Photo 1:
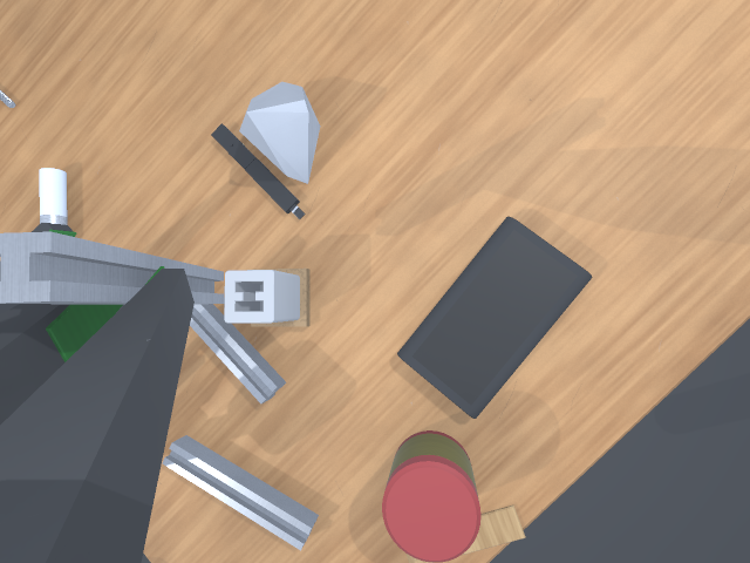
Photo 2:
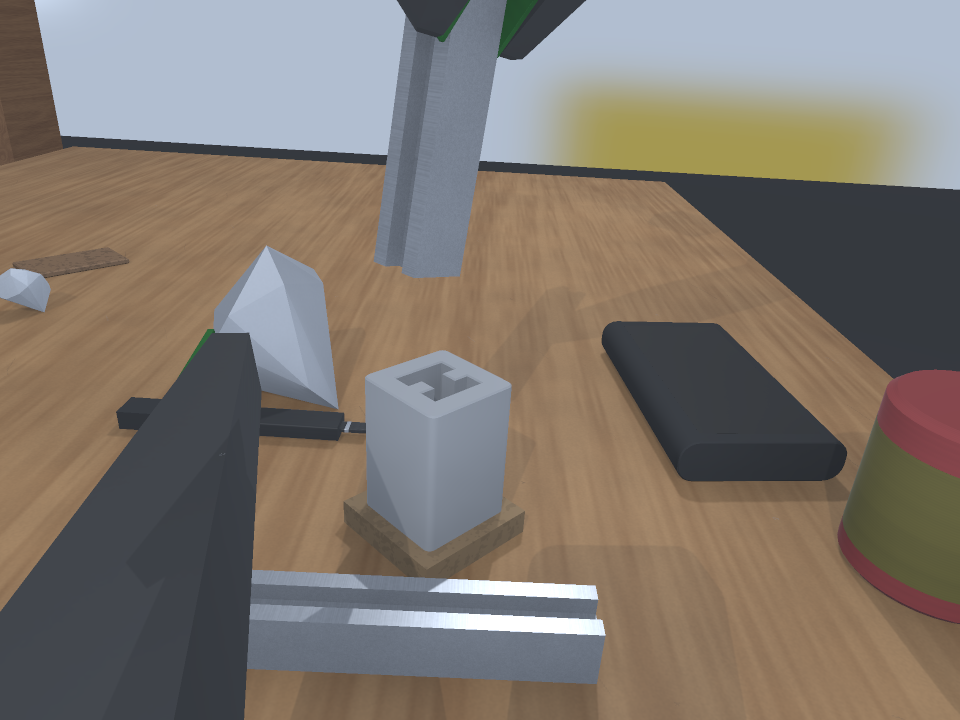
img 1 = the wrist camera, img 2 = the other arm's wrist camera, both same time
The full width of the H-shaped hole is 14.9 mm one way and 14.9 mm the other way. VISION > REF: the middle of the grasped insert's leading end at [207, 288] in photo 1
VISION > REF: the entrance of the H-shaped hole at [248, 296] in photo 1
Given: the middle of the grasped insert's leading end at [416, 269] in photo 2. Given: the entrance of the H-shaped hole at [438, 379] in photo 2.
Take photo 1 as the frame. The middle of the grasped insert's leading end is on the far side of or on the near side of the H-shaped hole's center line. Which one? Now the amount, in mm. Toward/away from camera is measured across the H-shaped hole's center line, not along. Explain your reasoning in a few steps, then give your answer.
Photo 1: tip at [207, 288], H-shaped hole at [248, 296]
Photo 2: tip at [416, 269], H-shaped hole at [438, 379]
Let g be the gap along the axis, d the offset away from photo 1's camera, and s the offset downward in photo 1
s ≈ -2.7 mm
In photo 1 it looks 17.2 mm out along the axis: 0.44 g + 0.9 d + 0.01 s = 17.2
In photo 2 it looks 25.0 mm out along the axis: 0.89 g - 0.28 d - 0.36 s = 25.0
Solving: g = 28.6 mm, d = 5.2 mm
Answer: Far side, 5.2 mm
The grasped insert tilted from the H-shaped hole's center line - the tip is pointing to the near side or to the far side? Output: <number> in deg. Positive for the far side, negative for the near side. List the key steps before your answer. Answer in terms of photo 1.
If it were straight, the grasped insert would be seen about 32° from end-on
It's seen about 22° from end-on
Its tail end leans 32 - 22 = 10° to the near side, so its tip points to the far side
Answer: 10
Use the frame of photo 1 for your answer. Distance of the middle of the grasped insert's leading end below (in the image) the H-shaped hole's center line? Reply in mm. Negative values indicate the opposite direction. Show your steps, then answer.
Tip at [207, 288], H-shaped hole at [248, 296]
Gap along the axis ≈ 28.6 mm
Pushed straight in, it lands at [239, 290]
Its miss has a component of 5.4 px toward the top of the picture
Scale that way ≈ 1.98 px/mm
Offset = 5.4 / 1.98 = 2.7 mm
Answer: -2.7
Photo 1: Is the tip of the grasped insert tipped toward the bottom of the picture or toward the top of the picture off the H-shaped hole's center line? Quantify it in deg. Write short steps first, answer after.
Tip at [207, 288]
50 mm back along its center line: [143, 281]
If it were straight, that would be at [118, 281]
The difference has a component of 1.7 px toward the top of the picture
At about 3.2 px/mm, that's 1.7 / 3.2 = 0.5 mm
Its tail end leans asin(0.5 / 50) = 1° that way, so its tip points toward the bottom of the picture
Answer: Down, 1 degree
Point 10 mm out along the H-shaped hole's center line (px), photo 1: [239, 295]
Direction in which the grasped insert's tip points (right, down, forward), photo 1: [-0.01, 0.06, 1.00]
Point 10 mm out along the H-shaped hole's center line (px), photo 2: [439, 342]
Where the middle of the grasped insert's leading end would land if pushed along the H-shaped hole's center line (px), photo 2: [415, 381]
